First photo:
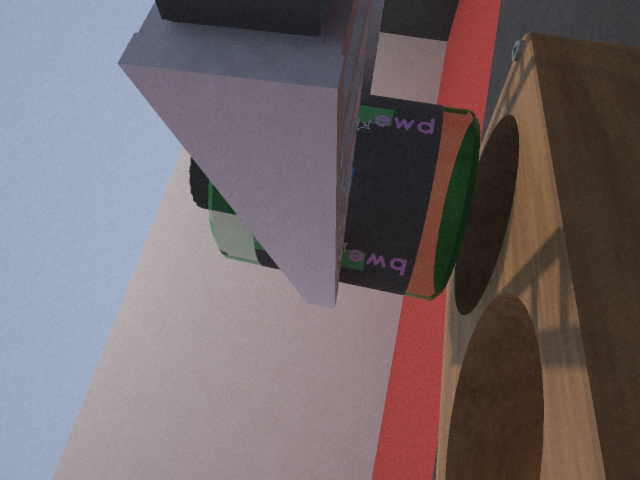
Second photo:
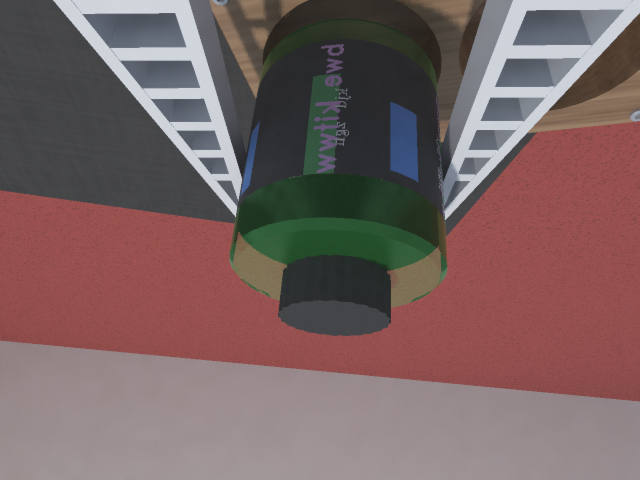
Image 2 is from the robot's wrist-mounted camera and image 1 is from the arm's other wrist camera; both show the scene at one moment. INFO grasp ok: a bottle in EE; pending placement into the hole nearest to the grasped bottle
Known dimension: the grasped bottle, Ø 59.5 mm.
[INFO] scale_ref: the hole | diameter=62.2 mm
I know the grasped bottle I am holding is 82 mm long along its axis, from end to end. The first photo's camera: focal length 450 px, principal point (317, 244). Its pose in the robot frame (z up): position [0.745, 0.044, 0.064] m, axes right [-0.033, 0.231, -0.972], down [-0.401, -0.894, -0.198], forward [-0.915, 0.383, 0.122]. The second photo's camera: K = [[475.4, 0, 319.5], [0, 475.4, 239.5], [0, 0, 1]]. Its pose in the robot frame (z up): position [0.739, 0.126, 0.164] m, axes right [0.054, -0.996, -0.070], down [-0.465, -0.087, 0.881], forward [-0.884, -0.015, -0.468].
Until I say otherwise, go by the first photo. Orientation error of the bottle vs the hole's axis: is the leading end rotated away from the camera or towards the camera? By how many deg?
towards, 1 degree

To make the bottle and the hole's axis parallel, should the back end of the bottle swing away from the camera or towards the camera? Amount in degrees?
towards, 1 degree

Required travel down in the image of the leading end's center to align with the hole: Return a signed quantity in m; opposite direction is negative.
0.0009

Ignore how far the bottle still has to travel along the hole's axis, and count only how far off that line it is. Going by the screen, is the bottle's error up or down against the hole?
The error is up on the screen.
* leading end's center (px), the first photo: (453, 208)
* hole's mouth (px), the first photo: (481, 216)
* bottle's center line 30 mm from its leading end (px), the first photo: (359, 191)
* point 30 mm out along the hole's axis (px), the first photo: (385, 198)
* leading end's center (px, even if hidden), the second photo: (347, 90)
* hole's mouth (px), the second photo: (350, 73)
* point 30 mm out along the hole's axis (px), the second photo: (346, 140)
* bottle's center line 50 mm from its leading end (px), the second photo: (340, 216)
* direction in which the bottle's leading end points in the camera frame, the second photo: [0.07, -0.89, 0.46]
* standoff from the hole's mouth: 0.0086 m
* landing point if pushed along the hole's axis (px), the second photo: (348, 72)
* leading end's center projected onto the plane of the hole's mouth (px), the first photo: (481, 214)
